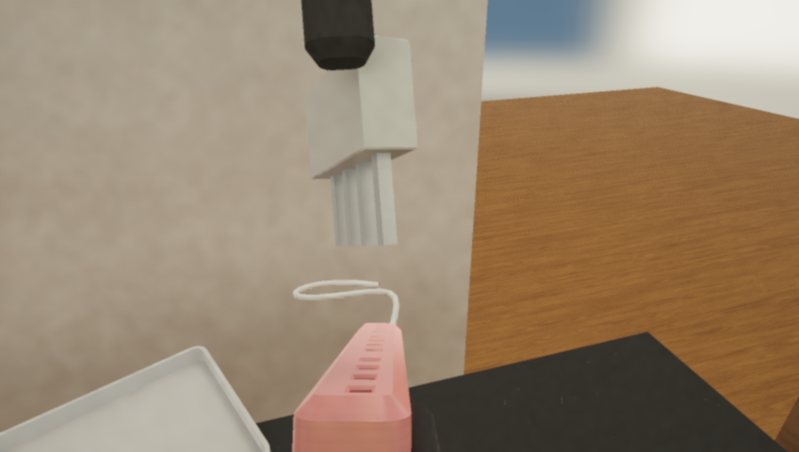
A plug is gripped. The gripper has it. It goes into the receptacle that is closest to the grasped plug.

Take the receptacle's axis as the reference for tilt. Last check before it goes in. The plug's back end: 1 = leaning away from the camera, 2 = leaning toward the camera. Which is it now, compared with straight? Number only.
2

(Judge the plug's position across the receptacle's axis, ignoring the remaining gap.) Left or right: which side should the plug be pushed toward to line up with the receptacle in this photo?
right

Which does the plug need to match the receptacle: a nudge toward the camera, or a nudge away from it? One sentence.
It needs a nudge toward the camera.

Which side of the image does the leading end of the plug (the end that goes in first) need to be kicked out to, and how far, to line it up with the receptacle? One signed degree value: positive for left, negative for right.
5°

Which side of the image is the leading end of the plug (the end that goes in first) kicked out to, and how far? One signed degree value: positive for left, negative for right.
-5°

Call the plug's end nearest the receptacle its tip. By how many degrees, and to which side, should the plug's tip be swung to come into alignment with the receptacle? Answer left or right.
5 degrees, left
